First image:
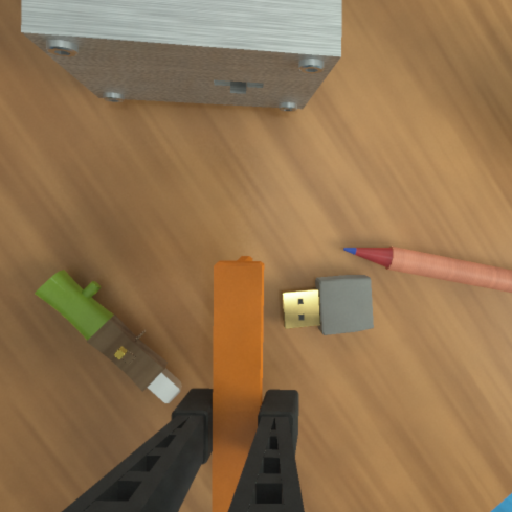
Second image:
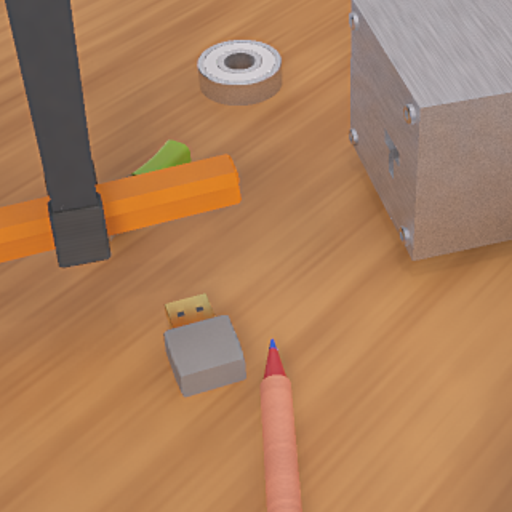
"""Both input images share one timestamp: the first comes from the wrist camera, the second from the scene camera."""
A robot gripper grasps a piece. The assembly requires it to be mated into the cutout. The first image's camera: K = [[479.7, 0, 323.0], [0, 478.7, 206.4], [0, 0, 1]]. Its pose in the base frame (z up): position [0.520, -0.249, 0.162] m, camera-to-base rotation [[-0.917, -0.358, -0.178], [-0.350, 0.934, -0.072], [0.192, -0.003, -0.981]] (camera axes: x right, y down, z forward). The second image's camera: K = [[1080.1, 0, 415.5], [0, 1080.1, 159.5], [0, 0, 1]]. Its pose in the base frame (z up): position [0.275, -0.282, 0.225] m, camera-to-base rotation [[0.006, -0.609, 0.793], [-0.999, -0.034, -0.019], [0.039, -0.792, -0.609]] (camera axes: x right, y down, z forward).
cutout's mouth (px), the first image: x=238, y=87
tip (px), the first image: x=242, y=259
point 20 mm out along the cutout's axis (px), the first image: x=237, y=161
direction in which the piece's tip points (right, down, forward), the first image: [0.02, -1.00, -0.06]
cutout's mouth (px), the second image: x=391, y=158
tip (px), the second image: x=237, y=181
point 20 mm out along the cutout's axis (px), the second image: x=326, y=170
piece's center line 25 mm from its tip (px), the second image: x=148, y=202
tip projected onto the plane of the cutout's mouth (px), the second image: x=393, y=152
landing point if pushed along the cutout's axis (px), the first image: x=244, y=85
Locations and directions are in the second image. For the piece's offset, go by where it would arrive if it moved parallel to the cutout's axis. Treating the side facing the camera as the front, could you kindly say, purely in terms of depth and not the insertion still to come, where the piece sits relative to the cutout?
In front of it
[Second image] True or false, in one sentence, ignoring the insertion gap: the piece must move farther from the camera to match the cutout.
True, it must move farther from the camera.
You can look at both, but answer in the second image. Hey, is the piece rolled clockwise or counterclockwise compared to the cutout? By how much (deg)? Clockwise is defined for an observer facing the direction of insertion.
12° counterclockwise
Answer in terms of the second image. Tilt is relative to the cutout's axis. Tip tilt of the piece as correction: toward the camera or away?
As correction, the tip should be tilted 2° away from the camera.
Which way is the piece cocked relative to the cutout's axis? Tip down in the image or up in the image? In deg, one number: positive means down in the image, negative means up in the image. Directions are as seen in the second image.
-3
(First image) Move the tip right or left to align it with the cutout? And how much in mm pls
1.6 mm left
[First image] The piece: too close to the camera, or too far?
Too close
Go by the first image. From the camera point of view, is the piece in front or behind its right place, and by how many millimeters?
In front, 3.2 mm
